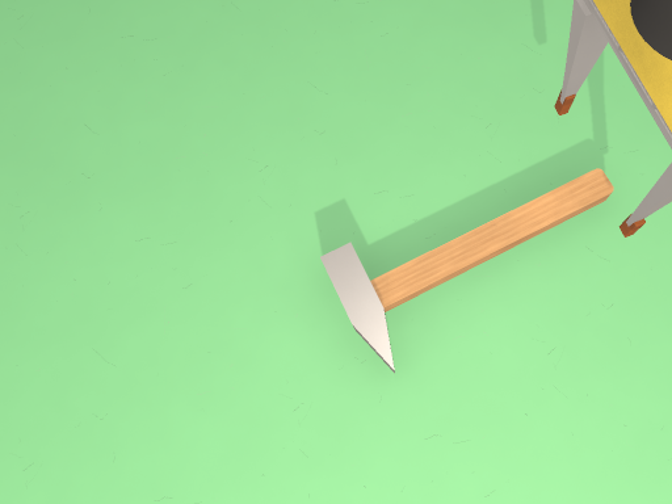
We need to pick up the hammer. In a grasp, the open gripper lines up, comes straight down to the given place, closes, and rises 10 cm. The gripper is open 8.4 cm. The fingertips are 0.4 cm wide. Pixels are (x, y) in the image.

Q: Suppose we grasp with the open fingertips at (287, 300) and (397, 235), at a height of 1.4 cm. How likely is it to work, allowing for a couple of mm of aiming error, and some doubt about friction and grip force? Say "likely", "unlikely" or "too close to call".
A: likely
